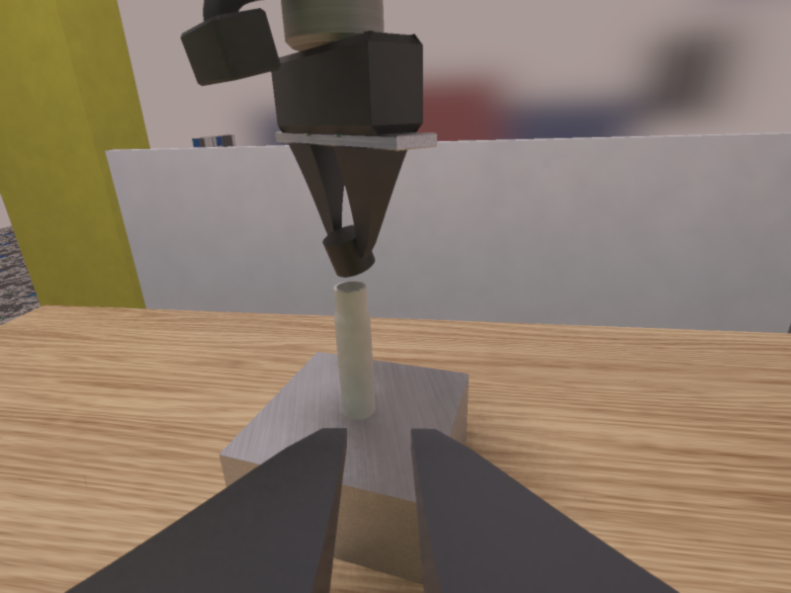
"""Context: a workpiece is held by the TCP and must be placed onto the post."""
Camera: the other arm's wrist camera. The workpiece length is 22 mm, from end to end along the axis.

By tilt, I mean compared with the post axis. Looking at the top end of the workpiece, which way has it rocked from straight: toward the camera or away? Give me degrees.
Toward the camera, 7°
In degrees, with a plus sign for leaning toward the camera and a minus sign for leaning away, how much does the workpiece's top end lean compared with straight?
+7°
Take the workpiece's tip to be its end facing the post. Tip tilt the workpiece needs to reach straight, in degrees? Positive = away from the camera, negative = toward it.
-7°
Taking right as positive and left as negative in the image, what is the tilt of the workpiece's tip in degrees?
17°
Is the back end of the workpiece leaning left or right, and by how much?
Left, 17°
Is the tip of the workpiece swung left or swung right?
It's swung right.
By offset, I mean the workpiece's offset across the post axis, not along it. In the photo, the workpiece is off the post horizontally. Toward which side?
The right side
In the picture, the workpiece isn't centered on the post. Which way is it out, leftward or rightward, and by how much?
Rightward, 4.4 mm
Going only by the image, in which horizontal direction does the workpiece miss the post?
Rightward
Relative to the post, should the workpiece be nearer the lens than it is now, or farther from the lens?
Farther
